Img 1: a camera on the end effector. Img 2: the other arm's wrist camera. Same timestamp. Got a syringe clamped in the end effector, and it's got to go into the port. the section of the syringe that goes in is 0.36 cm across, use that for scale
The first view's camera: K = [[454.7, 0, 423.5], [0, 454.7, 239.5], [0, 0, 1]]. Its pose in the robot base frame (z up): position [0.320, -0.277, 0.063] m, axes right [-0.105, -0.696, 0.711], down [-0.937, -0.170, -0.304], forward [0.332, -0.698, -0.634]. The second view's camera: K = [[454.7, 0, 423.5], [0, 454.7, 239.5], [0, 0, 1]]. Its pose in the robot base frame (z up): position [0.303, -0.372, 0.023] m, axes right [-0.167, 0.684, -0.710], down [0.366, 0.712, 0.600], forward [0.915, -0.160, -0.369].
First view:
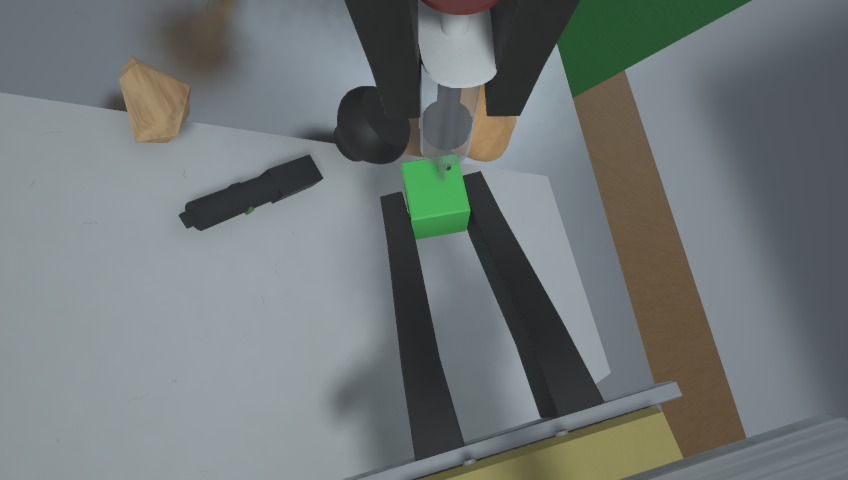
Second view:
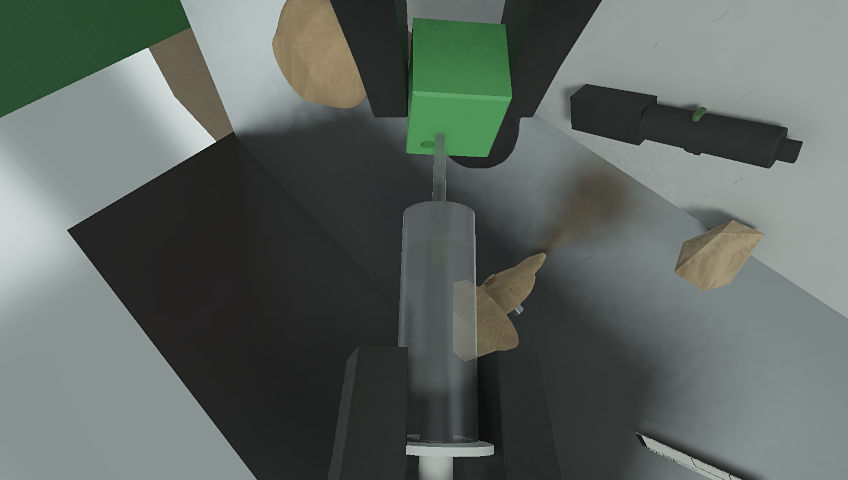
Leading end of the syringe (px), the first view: (441, 177)
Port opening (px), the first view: (446, 166)
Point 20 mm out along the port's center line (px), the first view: (448, 140)
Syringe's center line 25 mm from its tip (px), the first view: (444, 143)
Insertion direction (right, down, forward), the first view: [0.01, 0.33, 0.94]
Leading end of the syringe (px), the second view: (440, 136)
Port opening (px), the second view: (427, 144)
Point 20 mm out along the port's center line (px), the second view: (428, 208)
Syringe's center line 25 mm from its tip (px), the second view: (438, 220)
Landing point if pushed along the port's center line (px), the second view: (440, 135)
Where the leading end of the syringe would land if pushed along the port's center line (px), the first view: (441, 177)
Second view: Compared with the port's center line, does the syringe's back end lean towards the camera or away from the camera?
Away
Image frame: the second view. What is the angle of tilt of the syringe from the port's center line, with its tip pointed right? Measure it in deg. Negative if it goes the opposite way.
+2
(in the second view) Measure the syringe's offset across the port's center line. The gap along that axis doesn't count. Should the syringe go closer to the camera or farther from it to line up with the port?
Farther
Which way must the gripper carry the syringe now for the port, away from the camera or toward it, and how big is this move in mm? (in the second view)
Away from the camera, 4 mm.
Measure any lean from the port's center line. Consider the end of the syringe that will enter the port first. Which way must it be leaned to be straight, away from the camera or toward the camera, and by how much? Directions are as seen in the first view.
Away from the camera, 2°
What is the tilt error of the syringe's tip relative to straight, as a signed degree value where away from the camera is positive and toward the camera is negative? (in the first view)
-2°
